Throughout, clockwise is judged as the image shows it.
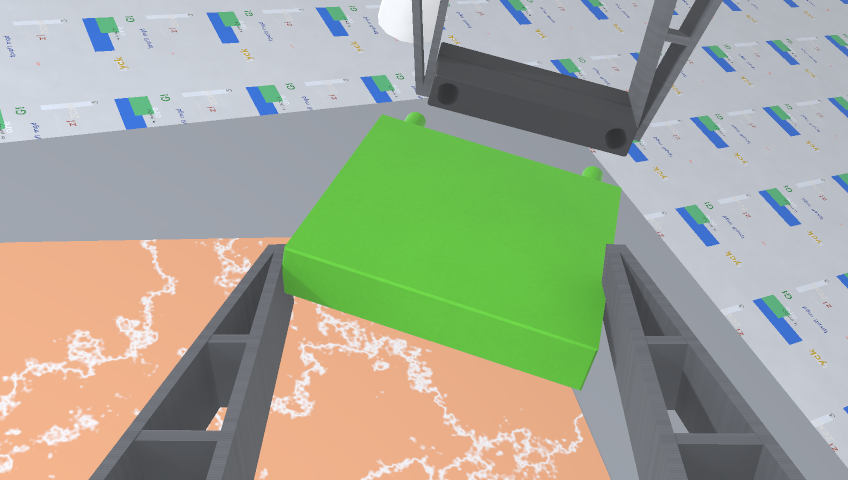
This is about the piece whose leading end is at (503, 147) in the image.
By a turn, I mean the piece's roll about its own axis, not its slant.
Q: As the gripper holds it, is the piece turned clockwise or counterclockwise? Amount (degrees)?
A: clockwise, 13°
